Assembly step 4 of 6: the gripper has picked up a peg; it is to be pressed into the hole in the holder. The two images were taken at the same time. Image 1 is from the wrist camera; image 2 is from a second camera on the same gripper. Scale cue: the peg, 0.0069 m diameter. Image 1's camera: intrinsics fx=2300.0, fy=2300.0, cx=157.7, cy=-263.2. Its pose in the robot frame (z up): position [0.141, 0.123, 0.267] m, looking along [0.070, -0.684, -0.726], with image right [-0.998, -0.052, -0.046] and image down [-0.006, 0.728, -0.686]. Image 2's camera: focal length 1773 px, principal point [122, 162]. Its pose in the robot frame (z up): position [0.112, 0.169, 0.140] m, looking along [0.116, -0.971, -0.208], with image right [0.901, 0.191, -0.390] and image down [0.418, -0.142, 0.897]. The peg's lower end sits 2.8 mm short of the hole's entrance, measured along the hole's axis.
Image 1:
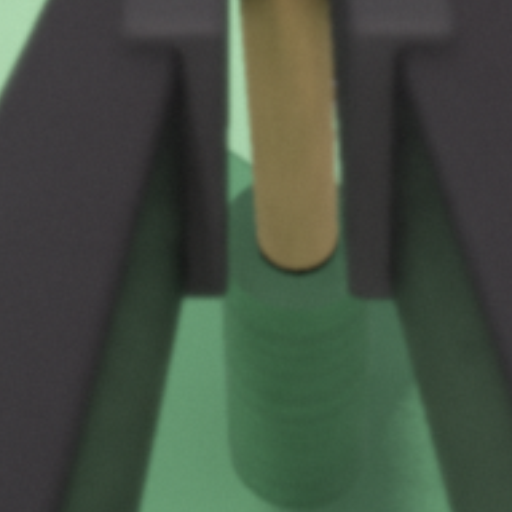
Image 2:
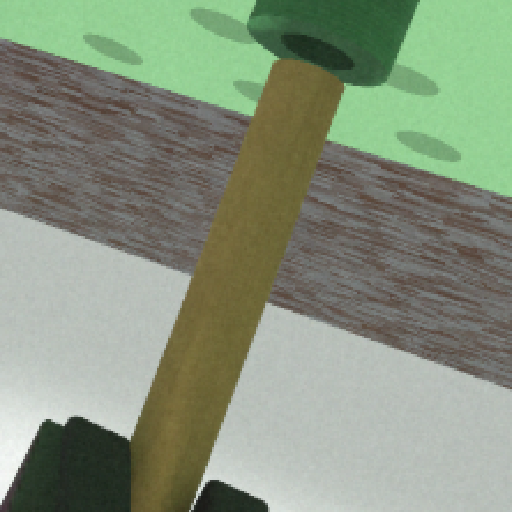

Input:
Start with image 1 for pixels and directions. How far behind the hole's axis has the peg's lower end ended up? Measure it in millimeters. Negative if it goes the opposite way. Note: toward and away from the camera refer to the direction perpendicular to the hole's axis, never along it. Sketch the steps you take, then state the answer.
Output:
Image 1: leading end at [297, 232], hole at [297, 239]
Image 2: leading end at [308, 76], hole at [317, 51]
Let g be the gap along the axis, d the offset away from image 1's camera, and s the offset to the right in image 1
s ≈ 0.0 mm
In image 1 it looks 0.6 mm out along the axis: 0.51 g + 0.86 d = 0.6
In image 2 it looks 2.4 mm out along the axis: 0.95 g + 0.3 d - 0.06 s = 2.4
Solving: g = 2.8 mm, d = -1.0 mm
Answer: -1.0

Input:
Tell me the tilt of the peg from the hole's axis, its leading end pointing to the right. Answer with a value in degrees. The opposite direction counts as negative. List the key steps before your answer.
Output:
Leading end at [297, 232]
30 mm back along its center line: [286, 41]
If it were straight, that would be at [296, 25]
The difference has a component of 9.9 px to the left
At about 13.08 px/mm, that's 9.9 / 13.08 = 0.8 mm
Its rear end leans asin(0.8 / 30) = 2° that way, so its leading end points to the right
Answer: +2

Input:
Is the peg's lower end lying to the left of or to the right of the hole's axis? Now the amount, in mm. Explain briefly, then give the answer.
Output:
Leading end at [297, 232], hole at [297, 239]
Gap along the axis ≈ 2.8 mm
Pushed straight in, it lands at [297, 249]
Its miss has a component of 0.4 px to the right
Scale that way ≈ 11.47 px/mm
Offset = 0.4 / 11.47 = 0.0 mm
Answer: 0.0 mm

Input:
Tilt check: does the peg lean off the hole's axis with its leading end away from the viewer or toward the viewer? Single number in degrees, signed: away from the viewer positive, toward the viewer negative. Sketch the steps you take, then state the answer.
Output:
If it were straight, the peg would be seen about 31° from end-on
It's seen about 28° from end-on
Its rear end leans 31 - 28 = 3° toward the viewer, so its leading end points away from the viewer
Answer: +3
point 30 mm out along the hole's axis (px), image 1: [296, 36]
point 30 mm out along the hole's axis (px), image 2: [191, 354]
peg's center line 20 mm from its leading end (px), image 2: [232, 279]
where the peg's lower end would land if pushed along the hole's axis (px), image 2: [319, 49]
